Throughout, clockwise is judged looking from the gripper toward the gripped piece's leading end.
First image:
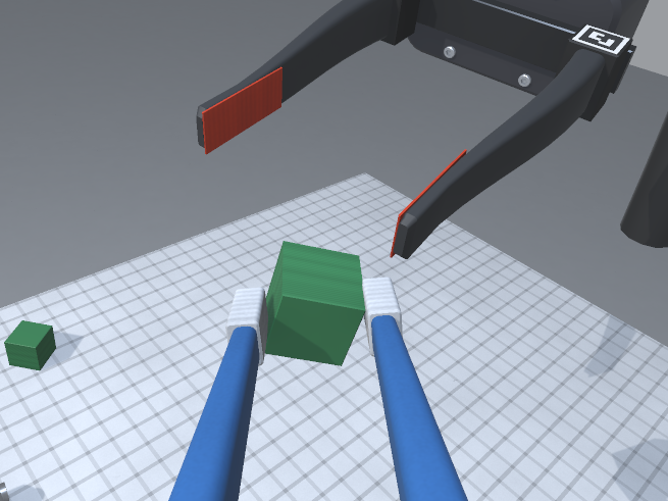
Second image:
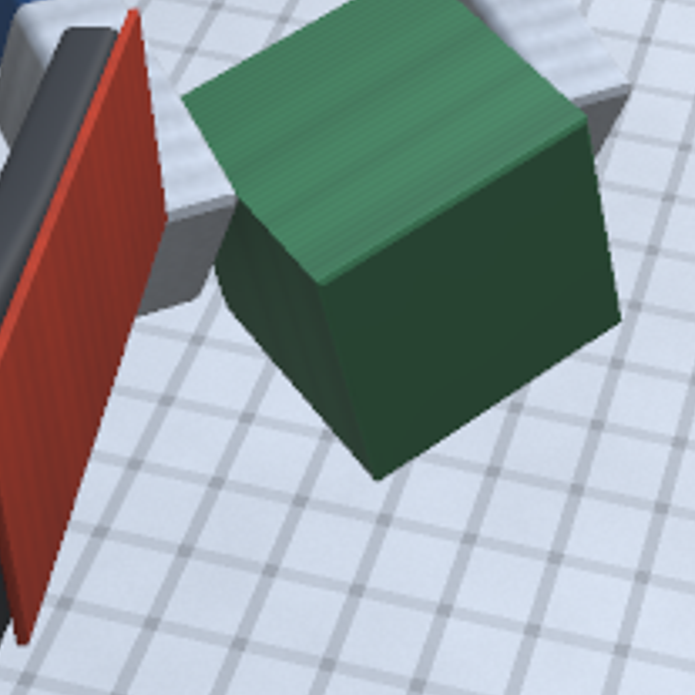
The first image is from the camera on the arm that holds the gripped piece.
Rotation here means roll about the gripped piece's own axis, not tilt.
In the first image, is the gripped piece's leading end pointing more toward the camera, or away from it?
Away
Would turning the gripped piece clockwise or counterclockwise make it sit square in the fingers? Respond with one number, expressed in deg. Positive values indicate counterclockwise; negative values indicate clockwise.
+20
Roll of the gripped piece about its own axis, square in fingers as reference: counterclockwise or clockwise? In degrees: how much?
Clockwise, 20°
